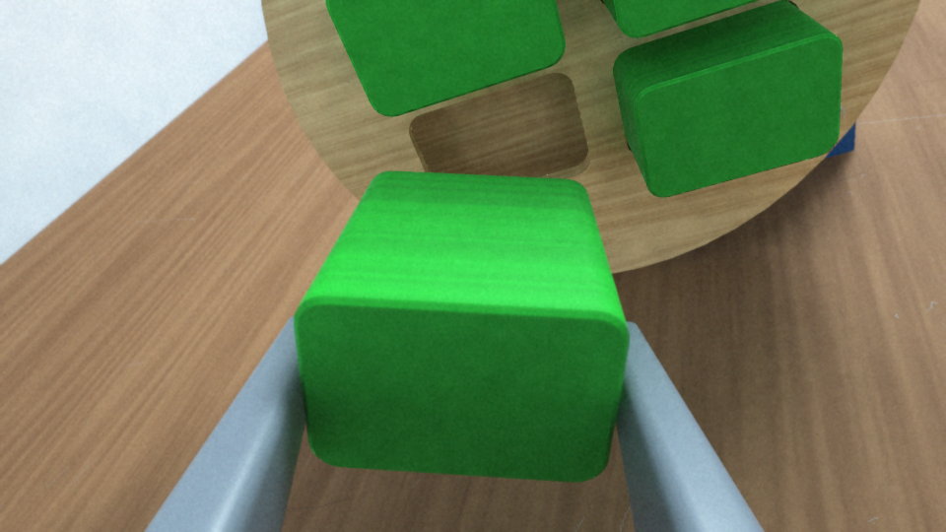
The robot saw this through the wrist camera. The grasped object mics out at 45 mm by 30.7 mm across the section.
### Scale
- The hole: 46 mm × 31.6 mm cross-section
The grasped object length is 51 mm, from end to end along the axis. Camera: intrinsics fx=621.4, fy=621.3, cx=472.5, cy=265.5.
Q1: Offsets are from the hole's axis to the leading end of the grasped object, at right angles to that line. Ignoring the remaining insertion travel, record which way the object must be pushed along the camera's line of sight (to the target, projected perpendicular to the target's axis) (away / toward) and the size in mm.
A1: Away, 3 mm
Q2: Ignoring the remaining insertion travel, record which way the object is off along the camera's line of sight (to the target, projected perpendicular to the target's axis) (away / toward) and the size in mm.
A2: Toward, 3 mm
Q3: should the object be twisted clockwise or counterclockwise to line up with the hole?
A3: counterclockwise
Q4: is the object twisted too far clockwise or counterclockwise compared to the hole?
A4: clockwise
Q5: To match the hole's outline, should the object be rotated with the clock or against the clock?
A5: against
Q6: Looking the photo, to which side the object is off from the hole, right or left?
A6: Left
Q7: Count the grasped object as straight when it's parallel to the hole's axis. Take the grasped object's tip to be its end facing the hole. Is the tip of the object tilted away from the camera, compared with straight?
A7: Yes
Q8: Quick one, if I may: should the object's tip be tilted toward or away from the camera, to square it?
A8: Toward
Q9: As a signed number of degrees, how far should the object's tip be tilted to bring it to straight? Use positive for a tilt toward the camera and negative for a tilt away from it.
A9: +10.9°
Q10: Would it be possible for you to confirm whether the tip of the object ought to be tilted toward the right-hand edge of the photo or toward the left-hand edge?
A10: It ought to be tilted toward the left-hand edge.
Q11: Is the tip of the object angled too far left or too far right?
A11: Too far right
